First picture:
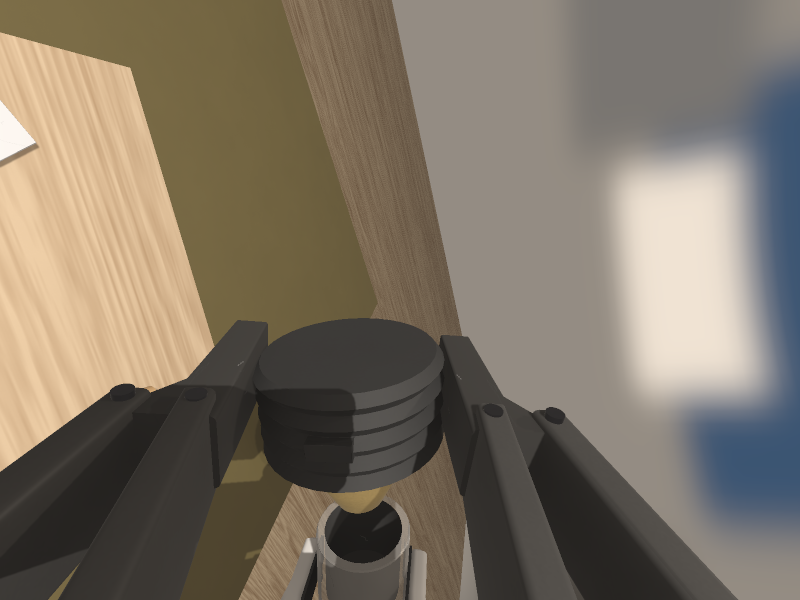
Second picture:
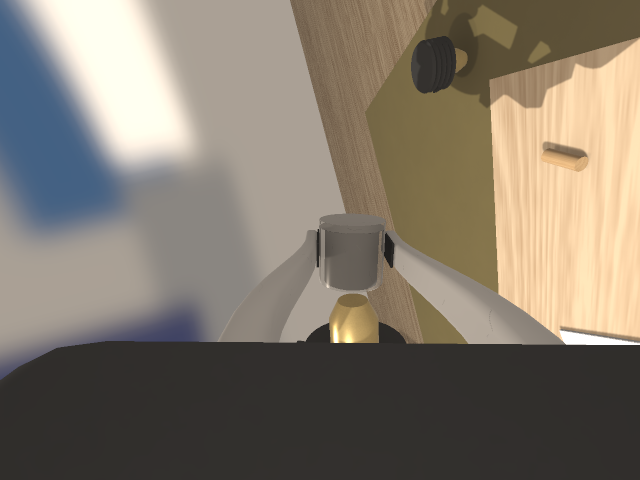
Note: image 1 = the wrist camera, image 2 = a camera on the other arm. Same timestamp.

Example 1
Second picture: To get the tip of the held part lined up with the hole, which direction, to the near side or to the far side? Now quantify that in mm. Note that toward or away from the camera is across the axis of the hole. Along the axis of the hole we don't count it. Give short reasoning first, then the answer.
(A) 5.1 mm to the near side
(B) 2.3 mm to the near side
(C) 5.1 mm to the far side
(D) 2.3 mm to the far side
The second picture: tip at (352, 300), hole at (350, 280)
The first picture: tip at (360, 494), hole at (363, 527)
Let g be the gap along the axis, d the offset away from the second picture's camera, and s the offset to the right in the second picture
s ≈ 1.5 mm
In the second picture it looks 10.7 mm out along the axis: 0.93 g - 0.37 d = 10.7
In the first picture it looks 10.0 mm out along the axis: 0.66 g + 0.75 d + 0.05 s = 10.0
Solving: g = 12.4 mm, d = 2.3 mm
Answer: B

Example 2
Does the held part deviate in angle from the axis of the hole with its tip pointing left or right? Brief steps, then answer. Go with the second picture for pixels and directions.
Tip at (352, 300)
20 mm back along its center line: (354, 332)
If it were straight, that would be at (351, 332)
The difference has a component of 2.5 px right
At about 1.8 px/mm, that's 2.5 / 1.8 = 1.4 mm
Its tail end leans asin(1.4 / 20) = 4° that way, so its tip points left
Answer: left

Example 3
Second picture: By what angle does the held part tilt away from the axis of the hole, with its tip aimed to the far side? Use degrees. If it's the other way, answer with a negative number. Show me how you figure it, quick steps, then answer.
Tip at (352, 300)
20 mm back along its center line: (354, 332)
If it were straight, that would be at (351, 332)
The difference has a component of 0.6 px to the far side
At about 0.95 px/mm, that's 0.6 / 0.95 = 0.6 mm
Its tail end leans asin(0.6 / 20) = 2° that way, so its tip points to the near side
Answer: -2
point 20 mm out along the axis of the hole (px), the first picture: (364, 482)
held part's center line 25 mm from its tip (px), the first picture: (355, 433)
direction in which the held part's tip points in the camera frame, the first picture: [0.03, 0.95, 0.31]
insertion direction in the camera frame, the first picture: [-0.04, 0.94, 0.34]
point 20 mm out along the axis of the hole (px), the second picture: (349, 314)
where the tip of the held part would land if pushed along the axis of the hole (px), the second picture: (353, 278)
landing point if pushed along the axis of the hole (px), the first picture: (360, 521)

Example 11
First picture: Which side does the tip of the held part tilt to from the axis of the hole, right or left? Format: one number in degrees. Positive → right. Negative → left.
4

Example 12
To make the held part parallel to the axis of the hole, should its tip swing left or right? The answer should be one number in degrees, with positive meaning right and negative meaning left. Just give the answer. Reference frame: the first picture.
-4
